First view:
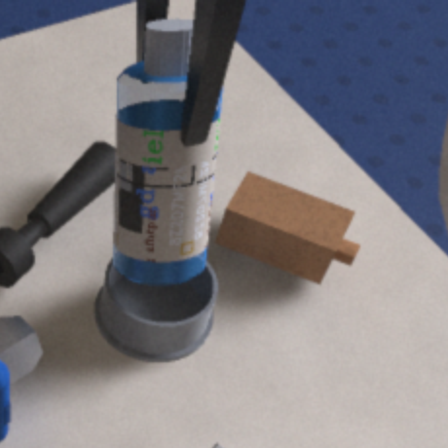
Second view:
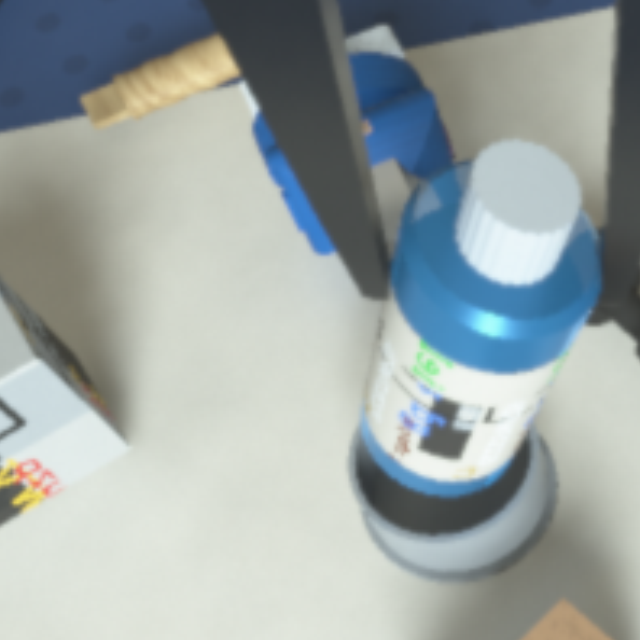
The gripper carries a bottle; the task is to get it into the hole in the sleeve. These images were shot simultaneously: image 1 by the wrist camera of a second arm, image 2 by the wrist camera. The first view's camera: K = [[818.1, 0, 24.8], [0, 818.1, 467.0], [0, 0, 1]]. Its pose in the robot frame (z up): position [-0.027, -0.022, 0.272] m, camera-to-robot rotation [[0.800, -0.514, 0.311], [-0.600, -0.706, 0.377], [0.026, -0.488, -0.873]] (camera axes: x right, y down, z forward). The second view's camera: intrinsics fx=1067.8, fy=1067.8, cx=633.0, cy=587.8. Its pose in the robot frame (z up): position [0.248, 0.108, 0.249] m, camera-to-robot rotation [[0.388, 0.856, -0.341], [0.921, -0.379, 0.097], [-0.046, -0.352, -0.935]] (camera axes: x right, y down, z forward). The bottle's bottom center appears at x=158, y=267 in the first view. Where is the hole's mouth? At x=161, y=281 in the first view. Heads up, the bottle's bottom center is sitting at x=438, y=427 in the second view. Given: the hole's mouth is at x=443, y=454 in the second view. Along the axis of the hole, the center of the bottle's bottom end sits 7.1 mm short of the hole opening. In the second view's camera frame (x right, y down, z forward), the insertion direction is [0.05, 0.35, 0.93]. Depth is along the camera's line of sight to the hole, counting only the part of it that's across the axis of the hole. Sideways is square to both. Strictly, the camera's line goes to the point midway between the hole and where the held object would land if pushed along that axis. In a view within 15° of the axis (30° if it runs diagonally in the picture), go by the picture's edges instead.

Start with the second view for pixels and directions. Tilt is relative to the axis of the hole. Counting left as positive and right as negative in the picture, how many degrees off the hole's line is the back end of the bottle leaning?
-19°
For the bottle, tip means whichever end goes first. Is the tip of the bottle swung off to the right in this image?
No.
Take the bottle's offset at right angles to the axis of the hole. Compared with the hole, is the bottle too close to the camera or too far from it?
Too far
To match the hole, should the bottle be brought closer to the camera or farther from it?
Closer
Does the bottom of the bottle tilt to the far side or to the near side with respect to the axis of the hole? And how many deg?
11 degrees to the far side
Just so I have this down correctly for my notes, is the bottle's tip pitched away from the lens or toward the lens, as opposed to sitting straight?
Away
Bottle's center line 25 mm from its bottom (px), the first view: x=162, y=195
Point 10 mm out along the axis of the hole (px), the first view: x=166, y=261
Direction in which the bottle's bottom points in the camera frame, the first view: [0.05, 0.77, 0.63]
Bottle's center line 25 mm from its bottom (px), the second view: x=461, y=365
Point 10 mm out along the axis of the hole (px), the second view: x=432, y=430
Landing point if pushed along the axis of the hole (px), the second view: x=446, y=444
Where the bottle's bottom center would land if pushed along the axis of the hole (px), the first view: x=155, y=281
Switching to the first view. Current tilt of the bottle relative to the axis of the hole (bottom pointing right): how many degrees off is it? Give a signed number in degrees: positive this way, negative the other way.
+9
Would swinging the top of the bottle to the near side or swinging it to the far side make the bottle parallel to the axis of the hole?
Near side
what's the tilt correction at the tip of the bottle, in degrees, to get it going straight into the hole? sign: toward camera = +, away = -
-20°
